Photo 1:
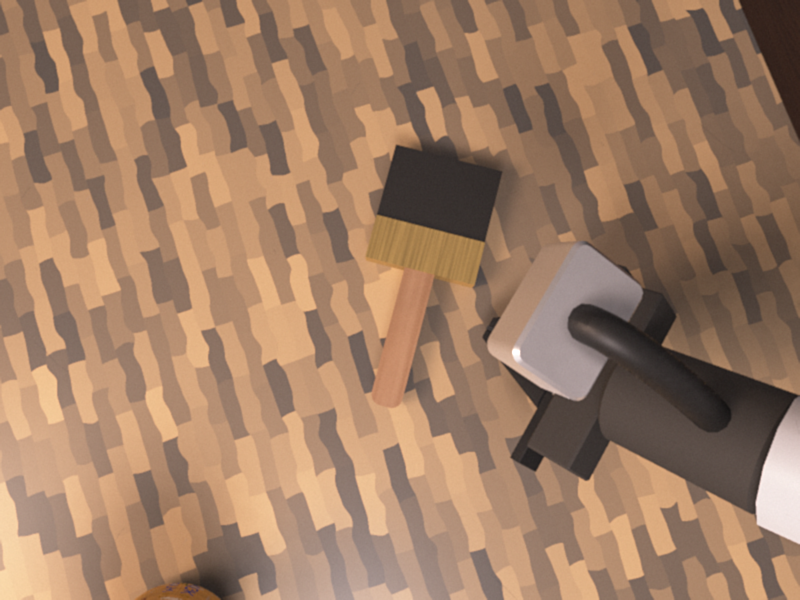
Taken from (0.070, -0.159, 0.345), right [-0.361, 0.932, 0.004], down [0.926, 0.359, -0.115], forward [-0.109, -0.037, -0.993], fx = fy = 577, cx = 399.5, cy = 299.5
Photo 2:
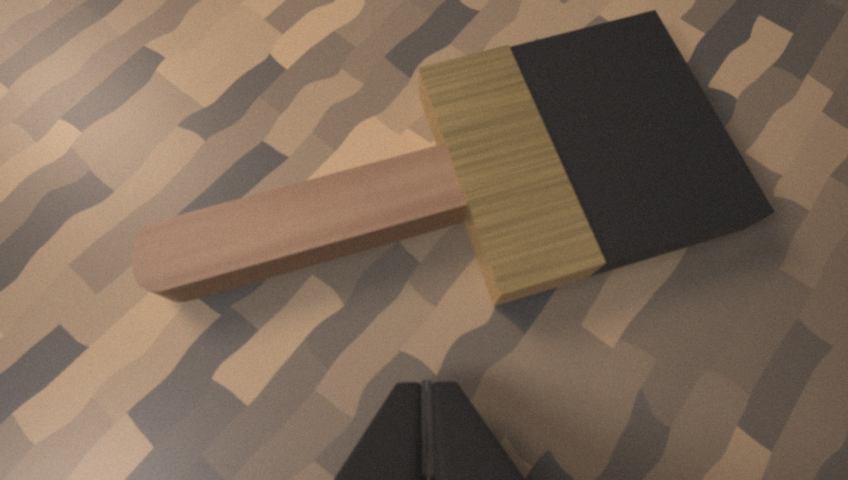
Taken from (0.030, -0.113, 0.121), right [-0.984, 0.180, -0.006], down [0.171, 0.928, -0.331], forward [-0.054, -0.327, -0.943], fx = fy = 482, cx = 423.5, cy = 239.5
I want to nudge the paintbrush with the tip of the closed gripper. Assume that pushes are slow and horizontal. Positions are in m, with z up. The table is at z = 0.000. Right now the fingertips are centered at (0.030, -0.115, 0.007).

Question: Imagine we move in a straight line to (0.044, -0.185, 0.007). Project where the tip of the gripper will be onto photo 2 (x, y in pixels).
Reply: (327, 139)

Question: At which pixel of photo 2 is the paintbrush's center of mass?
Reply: (497, 171)

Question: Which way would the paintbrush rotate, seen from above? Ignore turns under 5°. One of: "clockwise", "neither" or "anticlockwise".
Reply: clockwise

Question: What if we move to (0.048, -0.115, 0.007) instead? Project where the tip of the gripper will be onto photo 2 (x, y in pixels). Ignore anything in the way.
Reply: (349, 414)

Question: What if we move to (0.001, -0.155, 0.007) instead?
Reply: (509, 215)
